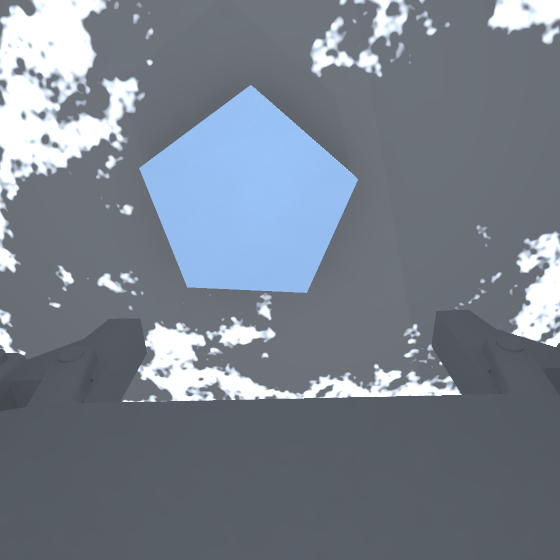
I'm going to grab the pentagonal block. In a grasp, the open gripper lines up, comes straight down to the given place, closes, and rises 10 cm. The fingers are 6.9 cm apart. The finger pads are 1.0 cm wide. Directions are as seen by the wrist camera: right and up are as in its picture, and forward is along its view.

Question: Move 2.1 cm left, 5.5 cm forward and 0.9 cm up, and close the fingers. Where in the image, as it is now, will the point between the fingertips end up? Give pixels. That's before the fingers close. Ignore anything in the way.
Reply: (230, 289)

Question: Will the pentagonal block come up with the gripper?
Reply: No.
